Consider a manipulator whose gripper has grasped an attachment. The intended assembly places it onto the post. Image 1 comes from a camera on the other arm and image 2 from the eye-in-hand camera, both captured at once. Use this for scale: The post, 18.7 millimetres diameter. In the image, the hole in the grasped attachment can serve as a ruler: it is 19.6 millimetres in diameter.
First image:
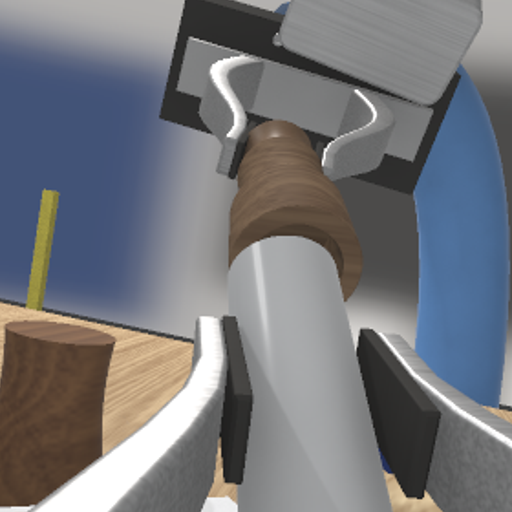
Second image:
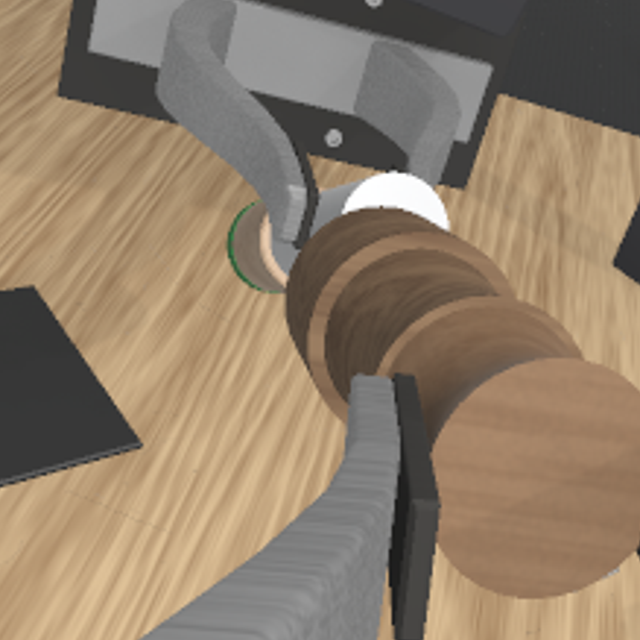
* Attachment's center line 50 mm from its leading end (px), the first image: [280, 181]
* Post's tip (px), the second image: [395, 230]
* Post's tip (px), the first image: [281, 279]
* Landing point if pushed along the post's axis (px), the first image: [306, 333]
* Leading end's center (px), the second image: [377, 300]
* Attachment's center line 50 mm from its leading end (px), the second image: [474, 402]
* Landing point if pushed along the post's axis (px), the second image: [342, 297]
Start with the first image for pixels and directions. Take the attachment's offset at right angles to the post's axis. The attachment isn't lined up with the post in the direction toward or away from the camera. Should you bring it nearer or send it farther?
Nearer
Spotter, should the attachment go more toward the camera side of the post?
Yes
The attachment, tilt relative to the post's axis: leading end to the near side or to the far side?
Near side
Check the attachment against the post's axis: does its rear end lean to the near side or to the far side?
Far side
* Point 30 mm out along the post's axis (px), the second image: [464, 221]
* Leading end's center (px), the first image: [295, 267]
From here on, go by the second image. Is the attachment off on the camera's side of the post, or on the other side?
the camera's side
